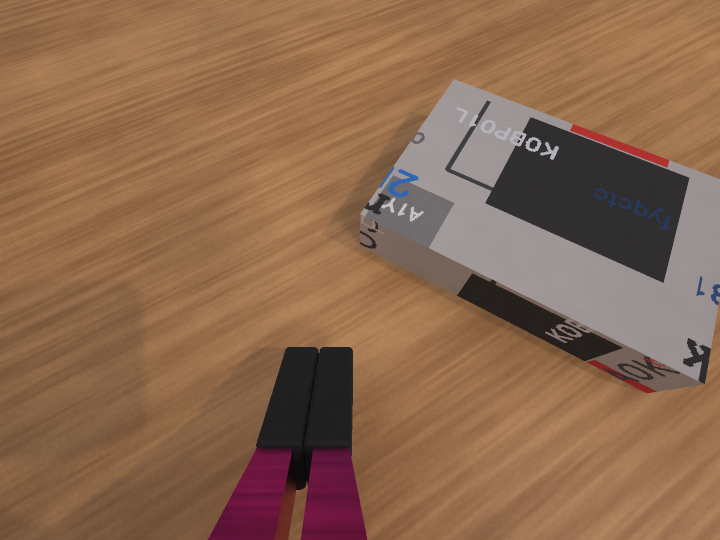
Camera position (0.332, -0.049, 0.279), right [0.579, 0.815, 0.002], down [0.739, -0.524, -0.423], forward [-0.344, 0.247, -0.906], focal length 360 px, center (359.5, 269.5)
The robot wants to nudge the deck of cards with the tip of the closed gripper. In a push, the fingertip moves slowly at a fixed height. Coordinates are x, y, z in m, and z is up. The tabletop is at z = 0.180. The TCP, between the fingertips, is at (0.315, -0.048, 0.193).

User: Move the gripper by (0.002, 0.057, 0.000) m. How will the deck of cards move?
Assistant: It slides along with almost no turn.
